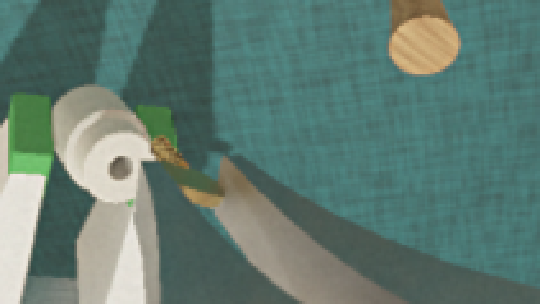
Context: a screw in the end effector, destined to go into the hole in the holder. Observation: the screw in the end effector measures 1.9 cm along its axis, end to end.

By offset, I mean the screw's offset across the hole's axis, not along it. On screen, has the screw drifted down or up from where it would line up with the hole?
Up
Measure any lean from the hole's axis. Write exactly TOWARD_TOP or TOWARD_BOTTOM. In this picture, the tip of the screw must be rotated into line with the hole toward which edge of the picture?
TOWARD_BOTTOM
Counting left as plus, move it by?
4 mm
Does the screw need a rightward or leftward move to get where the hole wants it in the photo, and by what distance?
Leftward, 4 mm
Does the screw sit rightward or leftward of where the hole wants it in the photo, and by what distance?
Rightward, 4 mm
